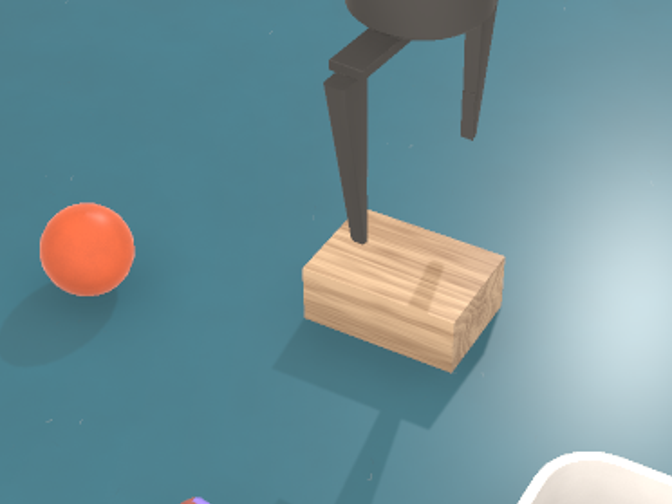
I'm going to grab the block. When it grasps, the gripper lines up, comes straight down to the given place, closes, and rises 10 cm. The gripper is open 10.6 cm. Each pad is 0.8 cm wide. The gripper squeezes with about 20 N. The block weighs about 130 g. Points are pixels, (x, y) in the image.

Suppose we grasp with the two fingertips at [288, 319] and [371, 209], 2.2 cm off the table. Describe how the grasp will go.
It's held firmly, and lifts cleanly.
